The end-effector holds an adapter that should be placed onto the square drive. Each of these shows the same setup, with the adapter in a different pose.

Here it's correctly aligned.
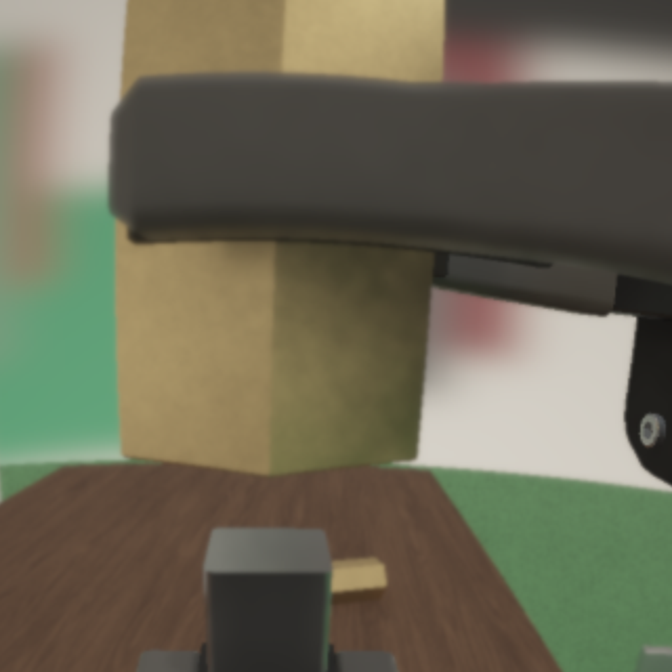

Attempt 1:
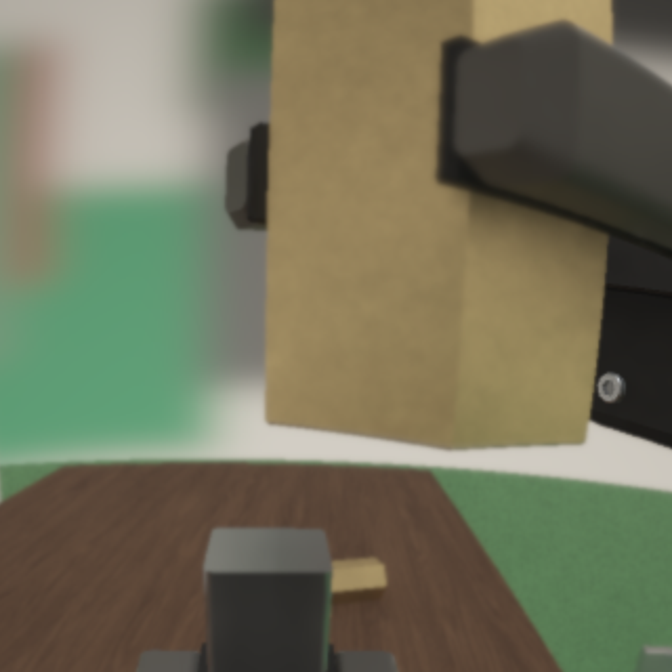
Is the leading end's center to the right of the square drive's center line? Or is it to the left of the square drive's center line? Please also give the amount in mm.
right, 13.8 mm
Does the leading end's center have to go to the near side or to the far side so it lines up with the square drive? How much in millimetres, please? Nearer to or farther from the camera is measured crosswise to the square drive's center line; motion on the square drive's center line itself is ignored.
far side, 4.6 mm
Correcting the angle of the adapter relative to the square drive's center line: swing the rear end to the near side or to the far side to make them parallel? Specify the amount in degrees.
0 degrees
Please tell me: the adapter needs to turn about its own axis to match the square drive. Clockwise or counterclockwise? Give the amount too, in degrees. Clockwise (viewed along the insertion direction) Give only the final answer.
counterclockwise, 3 degrees
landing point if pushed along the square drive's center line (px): (402, 572)

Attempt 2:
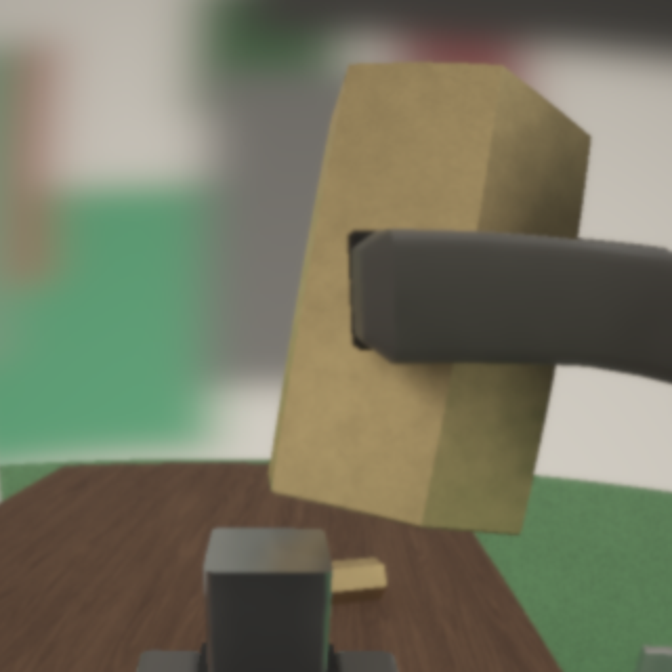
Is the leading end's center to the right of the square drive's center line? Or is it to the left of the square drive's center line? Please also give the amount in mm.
right, 12.5 mm
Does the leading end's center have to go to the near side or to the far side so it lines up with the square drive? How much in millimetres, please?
near side, 6.3 mm
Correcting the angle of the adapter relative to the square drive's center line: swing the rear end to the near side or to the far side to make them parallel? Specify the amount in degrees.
near side, 9 degrees
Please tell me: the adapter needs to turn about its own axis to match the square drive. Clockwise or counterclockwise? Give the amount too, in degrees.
clockwise, 1 degree
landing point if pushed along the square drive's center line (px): (384, 534)
